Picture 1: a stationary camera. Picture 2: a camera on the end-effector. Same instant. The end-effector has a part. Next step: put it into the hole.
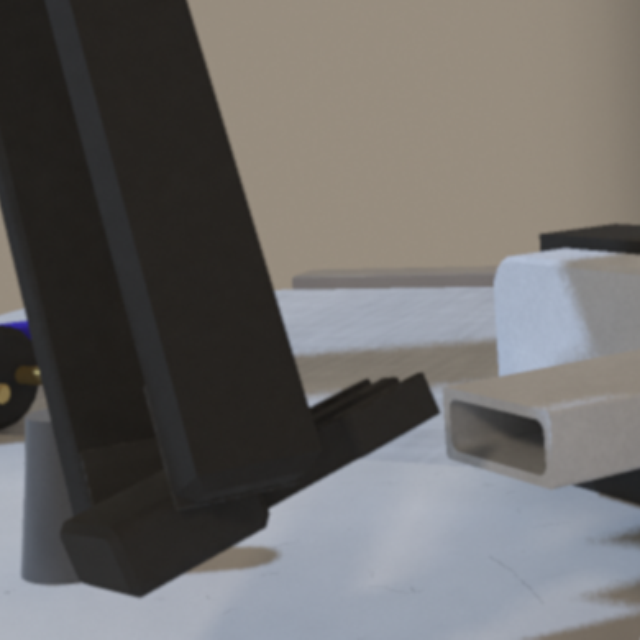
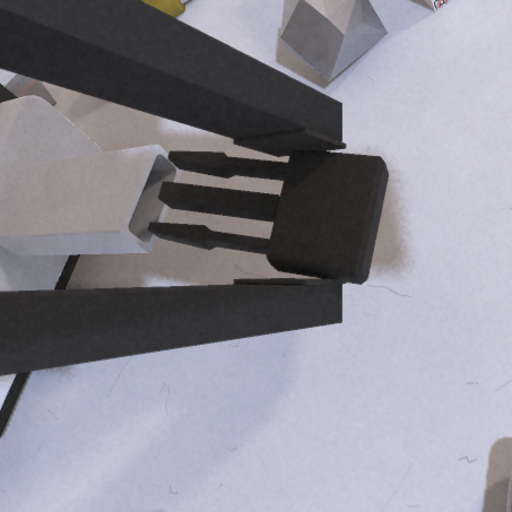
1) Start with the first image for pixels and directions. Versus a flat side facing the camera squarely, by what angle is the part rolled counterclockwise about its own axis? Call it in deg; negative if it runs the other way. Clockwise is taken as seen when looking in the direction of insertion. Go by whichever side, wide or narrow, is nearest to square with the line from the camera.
-10
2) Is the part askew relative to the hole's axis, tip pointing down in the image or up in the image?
Up
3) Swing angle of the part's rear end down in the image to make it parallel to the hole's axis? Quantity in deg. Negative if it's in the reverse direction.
-15
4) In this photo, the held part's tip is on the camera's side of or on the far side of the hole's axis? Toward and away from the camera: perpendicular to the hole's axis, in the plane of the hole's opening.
Far side
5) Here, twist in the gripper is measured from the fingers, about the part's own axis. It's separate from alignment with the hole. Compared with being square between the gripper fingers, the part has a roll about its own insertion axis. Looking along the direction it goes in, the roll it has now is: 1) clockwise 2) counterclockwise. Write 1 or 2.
1
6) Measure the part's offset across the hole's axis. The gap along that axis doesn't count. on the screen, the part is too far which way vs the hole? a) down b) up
b
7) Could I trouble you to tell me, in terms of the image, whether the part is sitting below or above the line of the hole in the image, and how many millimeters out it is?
Above, 8 mm
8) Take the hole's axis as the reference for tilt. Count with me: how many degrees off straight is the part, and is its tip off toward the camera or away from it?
6 degrees, toward the camera.
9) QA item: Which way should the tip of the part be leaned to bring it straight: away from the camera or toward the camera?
The tip should be leaned 6° away from the camera.
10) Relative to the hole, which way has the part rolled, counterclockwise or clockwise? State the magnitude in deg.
12° counterclockwise
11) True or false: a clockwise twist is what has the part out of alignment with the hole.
False
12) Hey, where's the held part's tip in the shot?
(400, 395)
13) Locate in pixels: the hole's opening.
(495, 436)
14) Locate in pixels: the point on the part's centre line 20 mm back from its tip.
(272, 465)
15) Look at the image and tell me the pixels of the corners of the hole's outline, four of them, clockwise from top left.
(448, 397), (543, 420), (547, 477), (451, 449)
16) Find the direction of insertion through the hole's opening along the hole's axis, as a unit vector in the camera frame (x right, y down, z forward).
[0.84, -0.08, 0.53]
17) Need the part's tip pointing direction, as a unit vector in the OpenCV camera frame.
[0.80, -0.35, 0.48]
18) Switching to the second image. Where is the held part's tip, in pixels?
(165, 194)
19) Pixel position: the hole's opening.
(153, 198)
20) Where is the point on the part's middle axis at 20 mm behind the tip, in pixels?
(253, 205)
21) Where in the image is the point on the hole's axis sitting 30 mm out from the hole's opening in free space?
(259, 188)
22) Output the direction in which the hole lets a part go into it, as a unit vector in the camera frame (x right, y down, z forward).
[-0.84, 0.00, 0.54]
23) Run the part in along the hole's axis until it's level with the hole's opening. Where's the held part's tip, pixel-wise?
(126, 198)
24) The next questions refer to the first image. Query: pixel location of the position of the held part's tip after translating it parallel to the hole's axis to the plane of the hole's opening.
(472, 381)
